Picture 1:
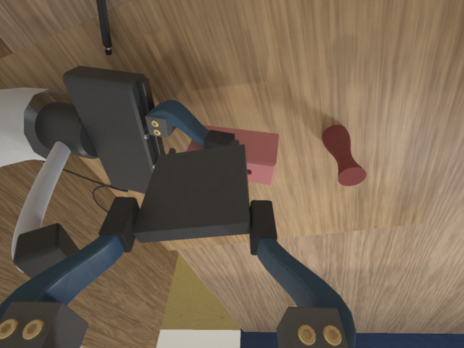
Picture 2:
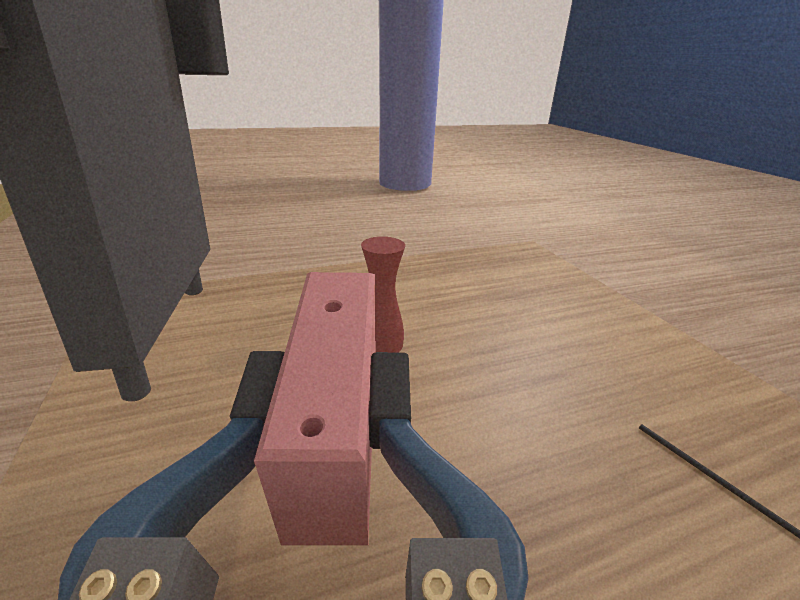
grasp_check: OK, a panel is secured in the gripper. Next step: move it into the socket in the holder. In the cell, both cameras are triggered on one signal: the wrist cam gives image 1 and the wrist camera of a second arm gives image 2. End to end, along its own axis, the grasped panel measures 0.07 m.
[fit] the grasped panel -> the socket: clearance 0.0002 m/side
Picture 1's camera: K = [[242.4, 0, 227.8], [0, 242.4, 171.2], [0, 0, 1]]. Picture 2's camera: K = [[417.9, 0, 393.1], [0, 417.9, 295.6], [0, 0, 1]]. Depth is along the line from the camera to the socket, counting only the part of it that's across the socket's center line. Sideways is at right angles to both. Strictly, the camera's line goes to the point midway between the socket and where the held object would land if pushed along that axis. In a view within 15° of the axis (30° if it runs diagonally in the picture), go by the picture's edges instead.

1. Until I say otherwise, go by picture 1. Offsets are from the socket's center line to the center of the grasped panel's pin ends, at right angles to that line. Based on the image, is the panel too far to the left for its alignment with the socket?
Yes
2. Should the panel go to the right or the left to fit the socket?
It should go to the right.
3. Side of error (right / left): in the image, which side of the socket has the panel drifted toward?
Left
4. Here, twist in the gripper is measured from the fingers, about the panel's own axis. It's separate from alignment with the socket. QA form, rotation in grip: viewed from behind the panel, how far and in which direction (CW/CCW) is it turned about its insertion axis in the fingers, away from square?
11° CCW
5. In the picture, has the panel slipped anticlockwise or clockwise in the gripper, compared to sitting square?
anticlockwise
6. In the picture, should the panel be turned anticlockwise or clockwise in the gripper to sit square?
clockwise
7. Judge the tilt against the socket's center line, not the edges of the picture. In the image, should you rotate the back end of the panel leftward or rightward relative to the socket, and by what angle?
Leftward, 10°
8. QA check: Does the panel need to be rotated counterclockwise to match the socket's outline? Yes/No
No
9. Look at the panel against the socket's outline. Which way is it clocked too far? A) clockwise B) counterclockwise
B
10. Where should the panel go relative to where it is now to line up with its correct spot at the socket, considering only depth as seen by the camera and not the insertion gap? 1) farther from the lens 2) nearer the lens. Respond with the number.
1
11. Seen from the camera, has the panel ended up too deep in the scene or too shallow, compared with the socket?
Too shallow
